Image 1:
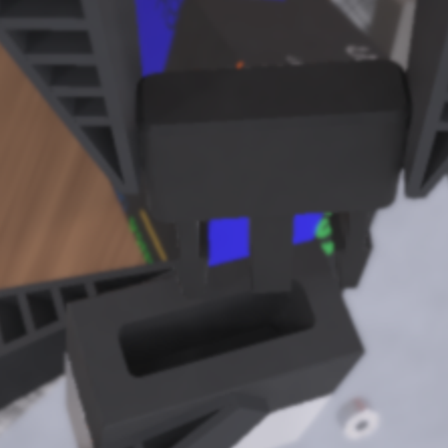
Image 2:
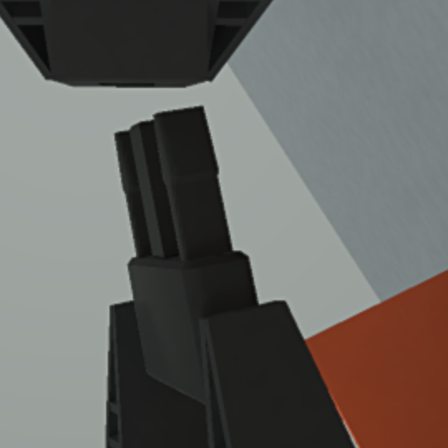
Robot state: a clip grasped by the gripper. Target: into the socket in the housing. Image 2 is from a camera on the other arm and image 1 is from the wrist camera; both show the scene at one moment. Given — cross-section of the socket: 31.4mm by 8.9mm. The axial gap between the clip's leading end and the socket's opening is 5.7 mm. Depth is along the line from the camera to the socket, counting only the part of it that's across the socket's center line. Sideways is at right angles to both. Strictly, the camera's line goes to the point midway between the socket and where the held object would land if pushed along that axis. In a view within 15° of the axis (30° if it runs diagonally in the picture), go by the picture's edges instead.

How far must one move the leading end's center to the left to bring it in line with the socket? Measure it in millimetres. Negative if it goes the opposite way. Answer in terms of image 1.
4.2
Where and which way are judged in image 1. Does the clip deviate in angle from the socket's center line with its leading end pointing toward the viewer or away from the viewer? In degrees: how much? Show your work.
Leading end at (269, 272)
30 mm back along its center line: (271, 154)
If it were straight, that would be at (309, 182)
The difference has a component of 14.4 px away from the viewer
At about 6.44 px/mm, that's 14.4 / 6.44 = 2.2 mm
Its rear end leans asin(2.2 / 30) = 4° that way, so its leading end points toward the viewer
=> 4 degrees toward
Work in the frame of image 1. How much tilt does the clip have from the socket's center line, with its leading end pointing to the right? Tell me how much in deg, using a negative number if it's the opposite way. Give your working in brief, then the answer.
Leading end at (269, 272)
30 mm back along its center line: (271, 154)
If it were straight, that would be at (309, 182)
The difference has a component of 46.2 px to the left
At about 7.56 px/mm, that's 46.2 / 7.56 = 6.1 mm
Its rear end leans asin(6.1 / 30) = 12° that way, so its leading end points to the right
=> 12
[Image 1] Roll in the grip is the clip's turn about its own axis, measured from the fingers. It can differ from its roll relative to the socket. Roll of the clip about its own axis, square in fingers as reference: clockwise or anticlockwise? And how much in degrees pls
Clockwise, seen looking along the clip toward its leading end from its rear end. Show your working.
Across its leading end, its midline runs from (183, 278) to (355, 267)
Square in the fingers, that would run from (183, 270) to (356, 274)
So it's rolled about 6° anticlockwise
=> 6 degrees anticlockwise
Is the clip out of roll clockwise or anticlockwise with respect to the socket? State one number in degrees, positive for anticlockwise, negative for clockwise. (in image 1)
-16
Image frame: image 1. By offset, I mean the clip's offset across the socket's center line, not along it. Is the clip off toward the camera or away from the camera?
away from the camera
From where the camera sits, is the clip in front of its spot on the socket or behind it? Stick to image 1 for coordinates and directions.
behind
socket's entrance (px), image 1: (218, 326)
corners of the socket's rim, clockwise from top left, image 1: (114, 327), (299, 276), (319, 326), (130, 380)
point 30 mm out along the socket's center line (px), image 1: (248, 247)
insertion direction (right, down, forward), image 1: [-0.13, 0.48, 0.87]
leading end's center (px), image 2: (155, 120)
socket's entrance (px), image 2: (128, 85)
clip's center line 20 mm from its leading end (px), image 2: (178, 241)
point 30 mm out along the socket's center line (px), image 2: (127, 278)
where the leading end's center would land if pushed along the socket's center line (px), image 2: (155, 86)
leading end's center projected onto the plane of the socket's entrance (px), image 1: (263, 286)
